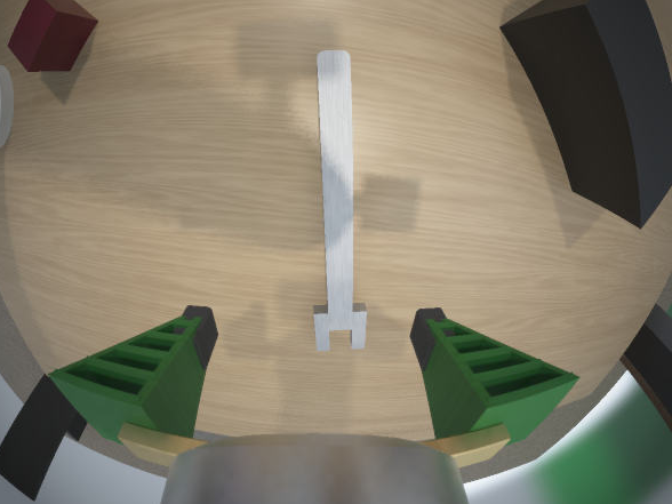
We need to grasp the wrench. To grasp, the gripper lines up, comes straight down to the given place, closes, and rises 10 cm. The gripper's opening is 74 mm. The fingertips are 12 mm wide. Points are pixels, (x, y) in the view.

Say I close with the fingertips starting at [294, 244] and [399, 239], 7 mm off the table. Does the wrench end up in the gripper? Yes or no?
Yes
